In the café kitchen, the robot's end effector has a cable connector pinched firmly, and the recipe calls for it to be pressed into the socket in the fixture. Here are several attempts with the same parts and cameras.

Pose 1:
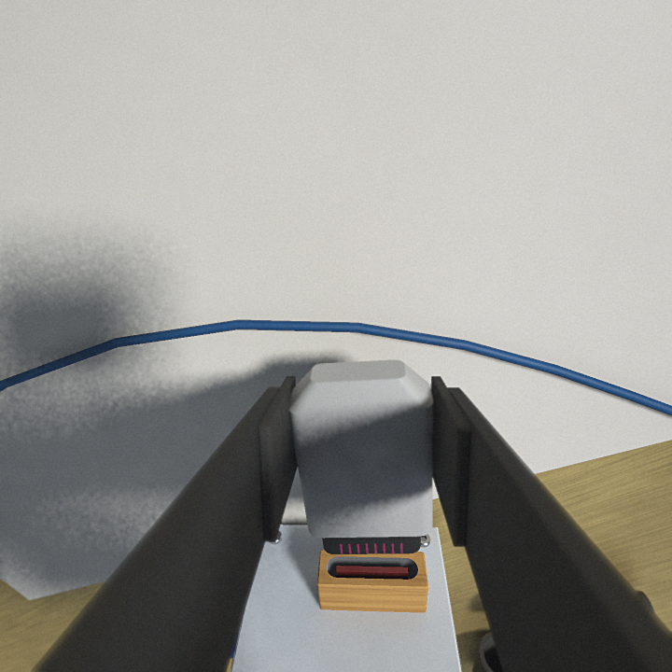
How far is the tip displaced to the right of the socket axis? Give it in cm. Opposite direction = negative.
-0.01
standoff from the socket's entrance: 1.46 cm

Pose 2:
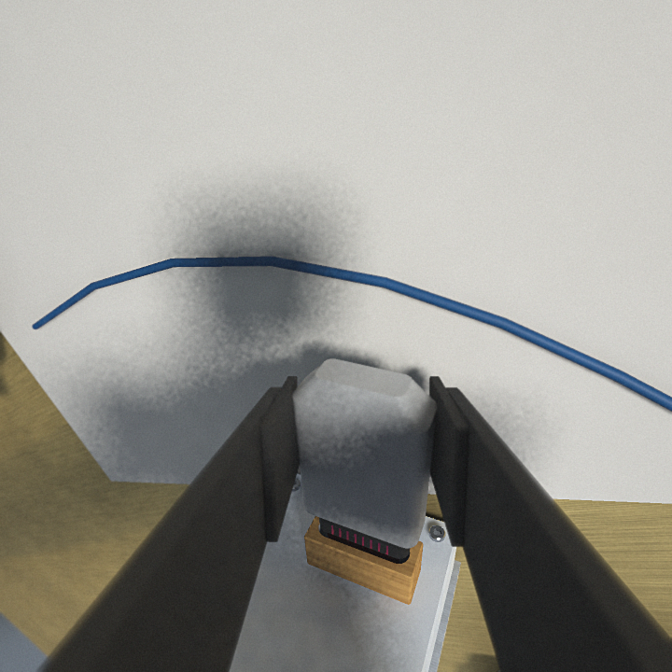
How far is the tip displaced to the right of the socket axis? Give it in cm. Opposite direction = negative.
0.02
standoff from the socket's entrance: 0.16 cm

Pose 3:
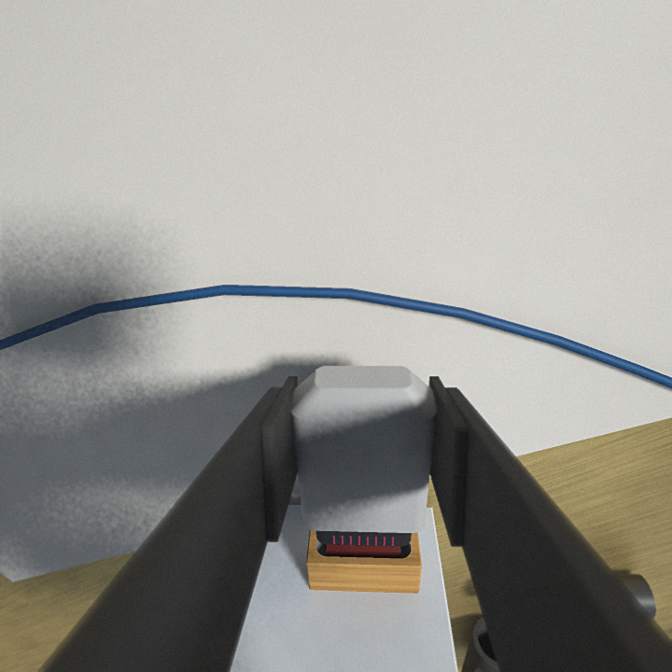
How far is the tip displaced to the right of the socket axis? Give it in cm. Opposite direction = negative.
0.00
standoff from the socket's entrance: 0.45 cm

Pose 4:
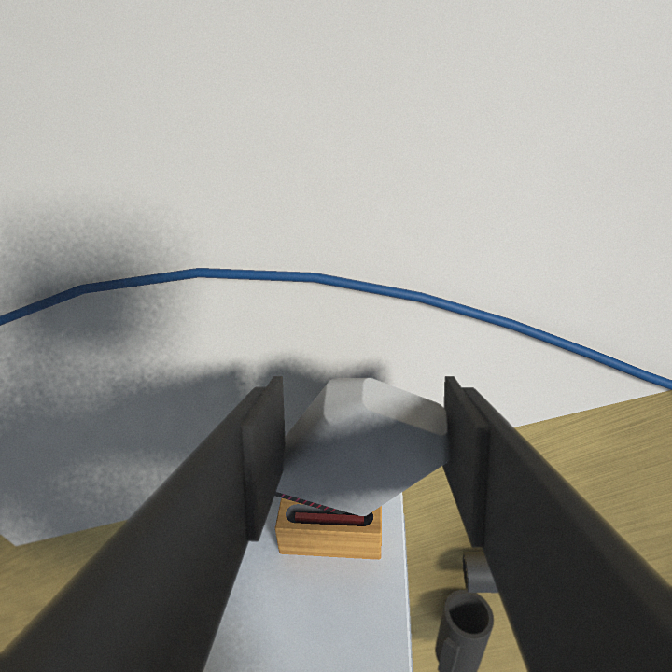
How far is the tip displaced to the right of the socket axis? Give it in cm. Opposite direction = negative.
-0.56
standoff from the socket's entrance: 0.84 cm

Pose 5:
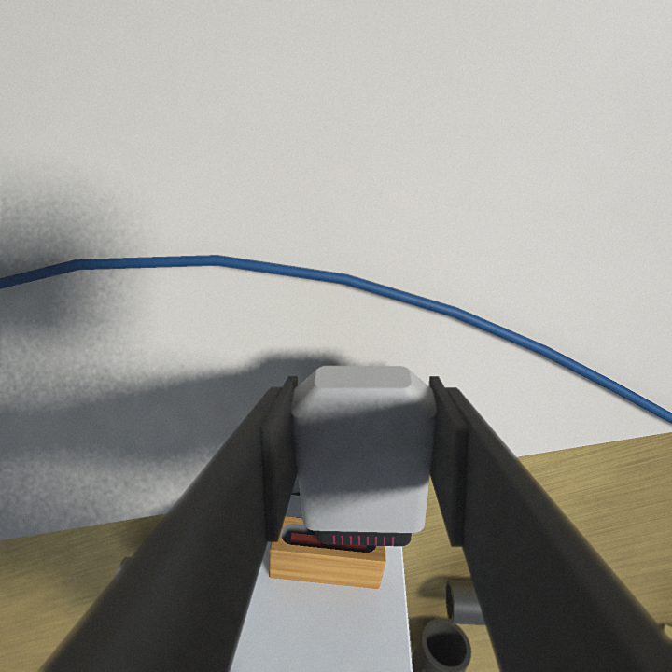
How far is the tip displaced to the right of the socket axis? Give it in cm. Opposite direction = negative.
0.86
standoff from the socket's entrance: 0.17 cm

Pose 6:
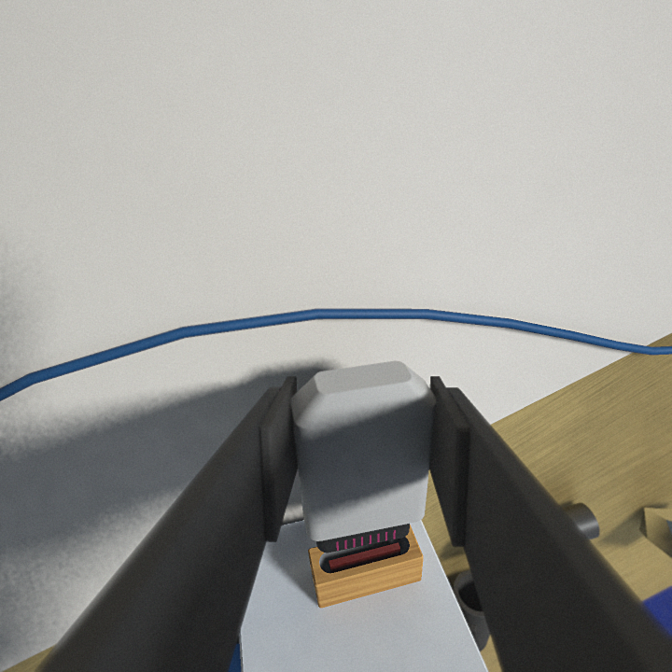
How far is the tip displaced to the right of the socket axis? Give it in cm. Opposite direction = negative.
-0.02
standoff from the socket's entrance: 0.81 cm

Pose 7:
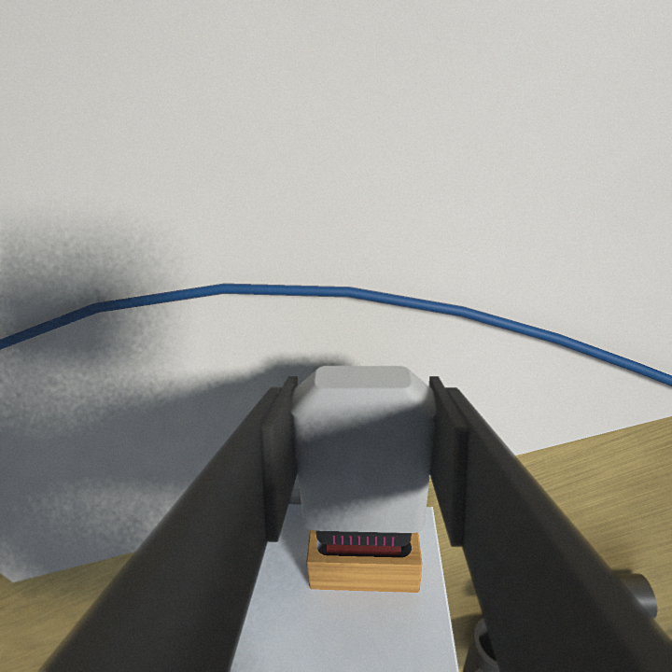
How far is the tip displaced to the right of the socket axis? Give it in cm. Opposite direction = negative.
-0.01
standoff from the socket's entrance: 0.41 cm

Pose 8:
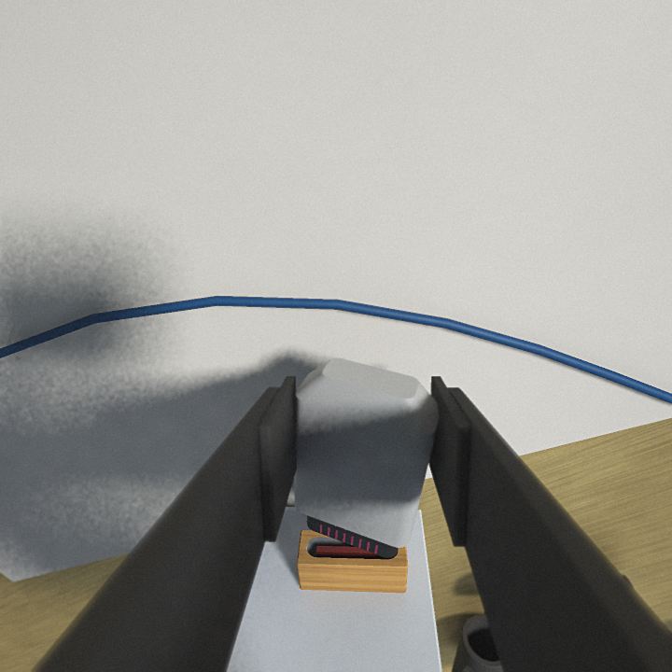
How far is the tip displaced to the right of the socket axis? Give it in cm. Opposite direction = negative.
-0.02
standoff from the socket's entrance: 0.87 cm
